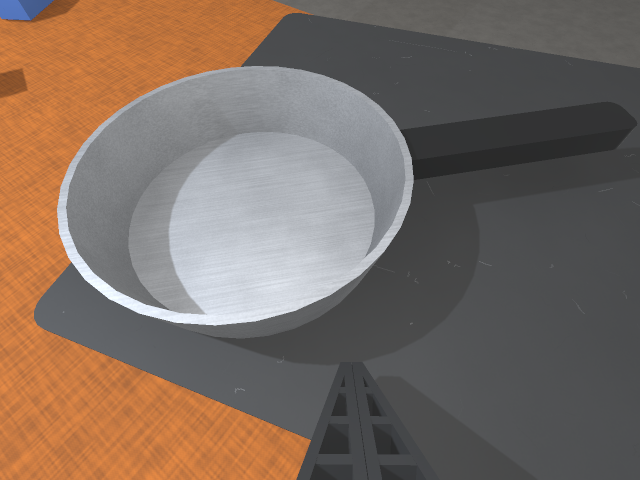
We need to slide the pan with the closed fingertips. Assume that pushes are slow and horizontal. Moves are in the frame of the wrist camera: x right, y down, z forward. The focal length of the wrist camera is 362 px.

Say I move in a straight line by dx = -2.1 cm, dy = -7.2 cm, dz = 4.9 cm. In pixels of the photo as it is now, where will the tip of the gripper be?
(302, 198)

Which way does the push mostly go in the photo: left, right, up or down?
up

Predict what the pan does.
It slides, and turns counterclockwise by about 15° (seen from above).
